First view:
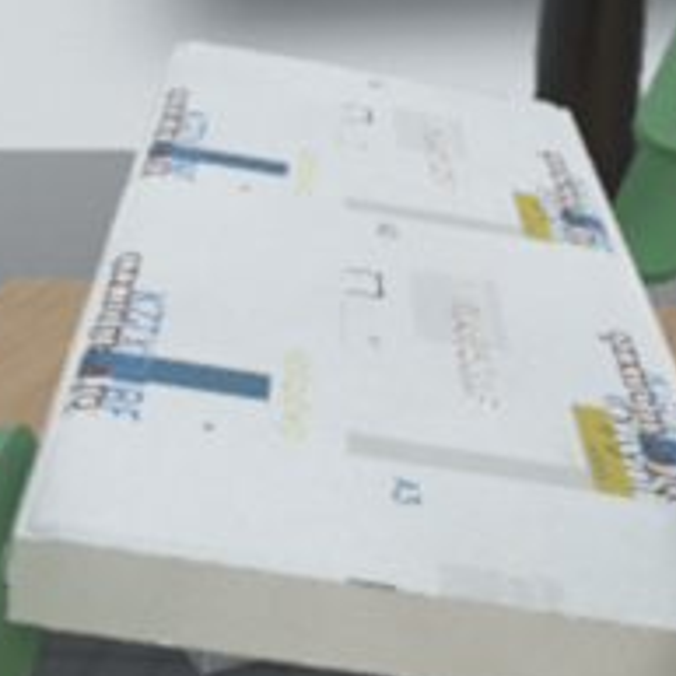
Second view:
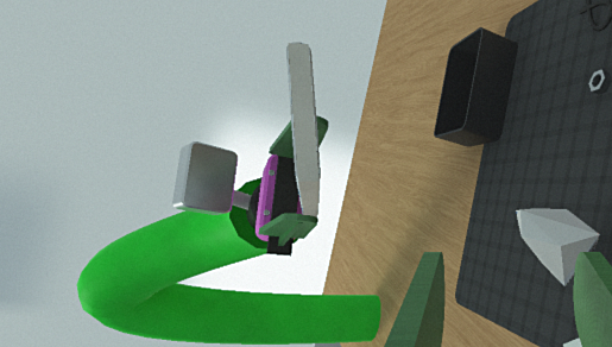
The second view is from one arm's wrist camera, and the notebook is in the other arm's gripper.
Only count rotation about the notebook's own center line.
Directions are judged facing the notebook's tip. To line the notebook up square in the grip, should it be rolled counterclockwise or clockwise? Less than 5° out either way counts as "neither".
clockwise
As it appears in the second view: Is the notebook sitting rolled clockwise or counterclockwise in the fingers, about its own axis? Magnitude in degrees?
9.9° counterclockwise
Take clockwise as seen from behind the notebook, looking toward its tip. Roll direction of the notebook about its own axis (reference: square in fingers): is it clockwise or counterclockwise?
clockwise
